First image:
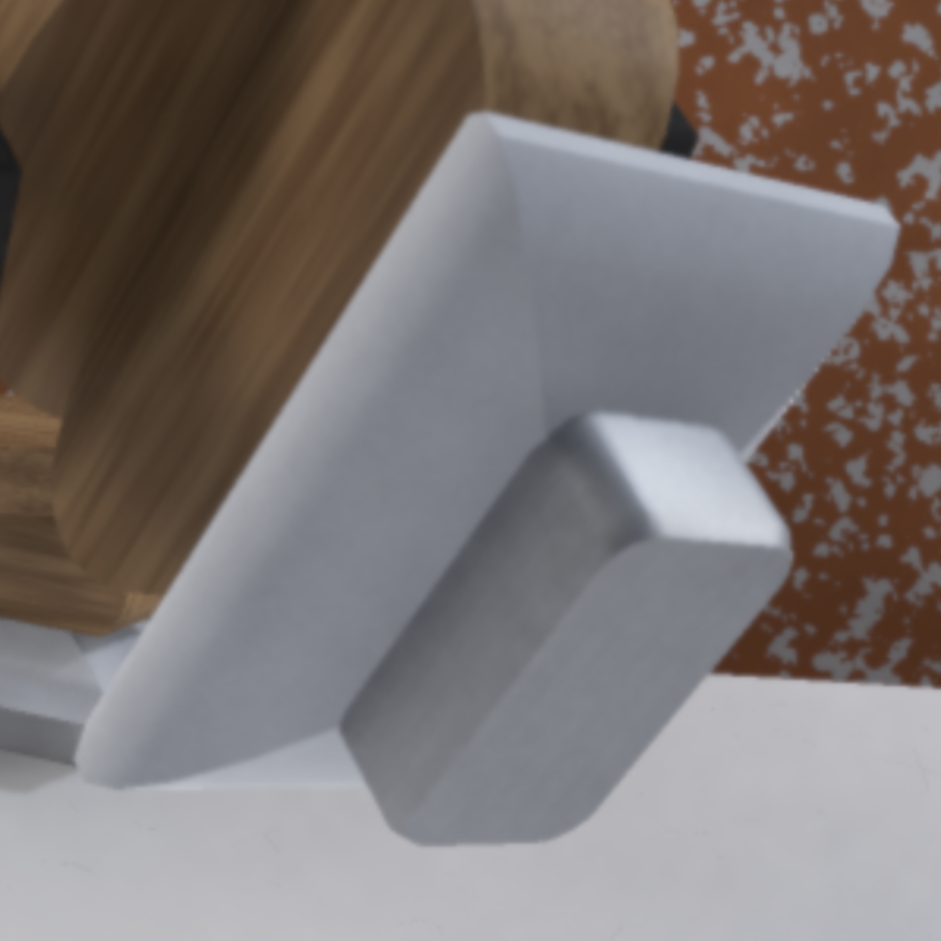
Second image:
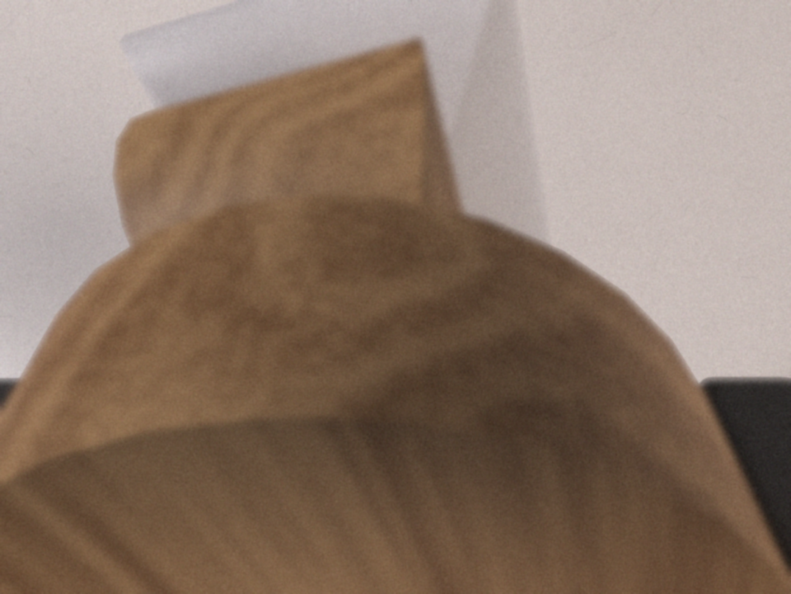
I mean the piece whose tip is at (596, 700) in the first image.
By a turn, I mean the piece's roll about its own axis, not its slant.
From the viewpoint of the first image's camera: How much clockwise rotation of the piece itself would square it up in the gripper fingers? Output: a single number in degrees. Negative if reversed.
-15
